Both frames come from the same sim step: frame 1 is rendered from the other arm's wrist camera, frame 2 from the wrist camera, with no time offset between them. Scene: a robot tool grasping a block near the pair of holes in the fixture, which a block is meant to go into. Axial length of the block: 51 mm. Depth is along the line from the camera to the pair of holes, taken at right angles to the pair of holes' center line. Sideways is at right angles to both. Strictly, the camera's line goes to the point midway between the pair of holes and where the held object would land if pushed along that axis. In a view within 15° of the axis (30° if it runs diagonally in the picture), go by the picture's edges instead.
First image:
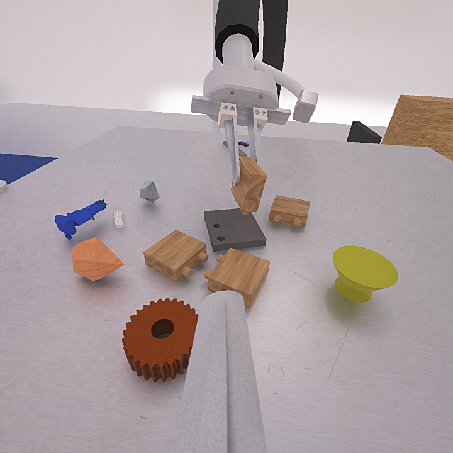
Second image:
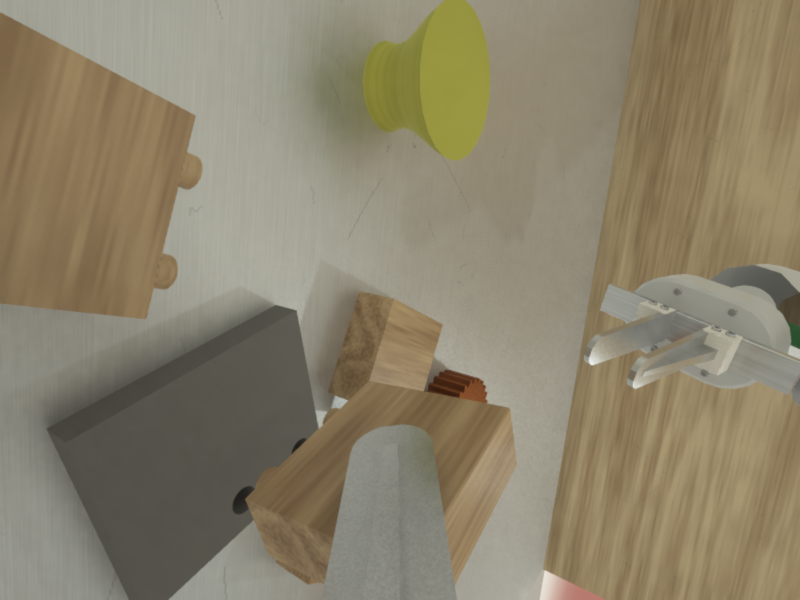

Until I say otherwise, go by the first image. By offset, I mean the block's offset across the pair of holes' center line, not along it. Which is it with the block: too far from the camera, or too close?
Too far from the camera, 14.9 mm.
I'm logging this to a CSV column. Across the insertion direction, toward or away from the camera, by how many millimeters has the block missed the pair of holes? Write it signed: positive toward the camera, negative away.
-14.9
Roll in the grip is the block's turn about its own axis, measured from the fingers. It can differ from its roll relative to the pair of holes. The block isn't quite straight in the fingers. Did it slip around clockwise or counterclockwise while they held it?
It slipped around counterclockwise, 6 degrees.
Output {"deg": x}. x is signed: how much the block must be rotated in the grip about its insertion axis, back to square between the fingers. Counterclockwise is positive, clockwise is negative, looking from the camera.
{"deg": -6}
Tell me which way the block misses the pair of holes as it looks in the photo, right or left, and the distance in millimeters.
Right, 25.3 millimeters
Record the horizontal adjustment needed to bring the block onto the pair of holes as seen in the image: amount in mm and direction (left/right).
25.3 mm left
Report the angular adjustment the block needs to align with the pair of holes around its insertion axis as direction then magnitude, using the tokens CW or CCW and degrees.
CW 2
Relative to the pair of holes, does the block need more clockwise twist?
Yes.
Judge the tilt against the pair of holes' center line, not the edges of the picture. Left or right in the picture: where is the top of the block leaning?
Right
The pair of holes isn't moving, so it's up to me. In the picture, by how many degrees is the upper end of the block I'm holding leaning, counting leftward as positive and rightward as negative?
-7°
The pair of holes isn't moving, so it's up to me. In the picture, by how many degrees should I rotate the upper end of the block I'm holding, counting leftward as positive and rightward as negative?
7°
